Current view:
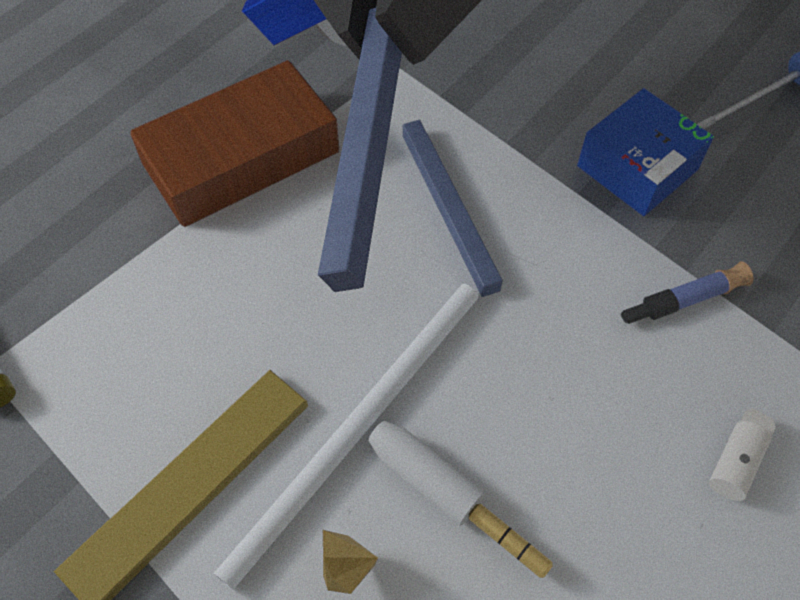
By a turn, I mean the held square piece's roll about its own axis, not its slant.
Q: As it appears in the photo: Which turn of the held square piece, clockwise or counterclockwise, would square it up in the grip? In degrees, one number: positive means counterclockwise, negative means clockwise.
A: +10
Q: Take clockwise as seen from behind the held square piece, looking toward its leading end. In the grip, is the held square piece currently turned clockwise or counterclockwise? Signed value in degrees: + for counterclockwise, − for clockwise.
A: +10
